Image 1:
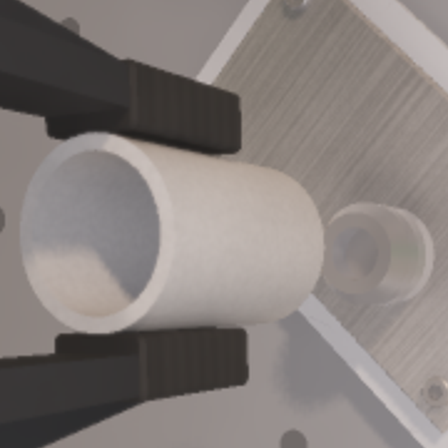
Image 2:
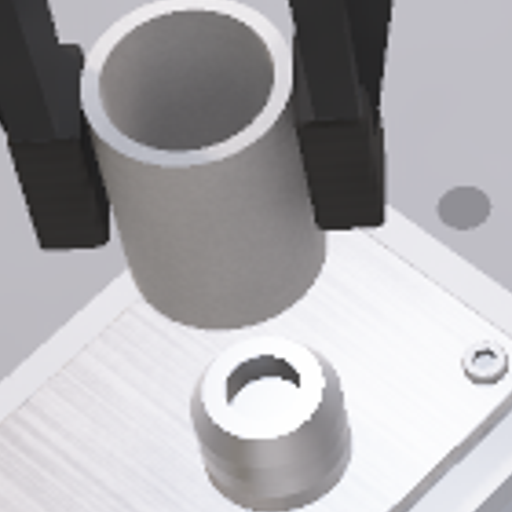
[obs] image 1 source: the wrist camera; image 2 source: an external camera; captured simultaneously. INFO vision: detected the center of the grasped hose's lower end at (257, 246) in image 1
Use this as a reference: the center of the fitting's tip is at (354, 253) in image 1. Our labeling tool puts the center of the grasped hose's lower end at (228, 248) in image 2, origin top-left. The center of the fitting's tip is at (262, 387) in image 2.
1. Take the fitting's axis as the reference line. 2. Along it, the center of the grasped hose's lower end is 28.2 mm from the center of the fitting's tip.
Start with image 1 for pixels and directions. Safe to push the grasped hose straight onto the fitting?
Yes. It's lined up and straight, so push it straight on.
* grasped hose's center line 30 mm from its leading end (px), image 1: (98, 234)
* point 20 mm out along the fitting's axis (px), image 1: (289, 248)
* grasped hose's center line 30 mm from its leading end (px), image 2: (187, 83)
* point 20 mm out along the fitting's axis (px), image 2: (238, 290)
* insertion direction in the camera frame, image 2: [0.01, 0.54, 0.84]
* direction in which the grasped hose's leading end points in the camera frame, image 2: [0.01, 0.54, 0.84]
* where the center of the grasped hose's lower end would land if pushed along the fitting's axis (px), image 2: (262, 387)
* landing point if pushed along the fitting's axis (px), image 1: (354, 253)
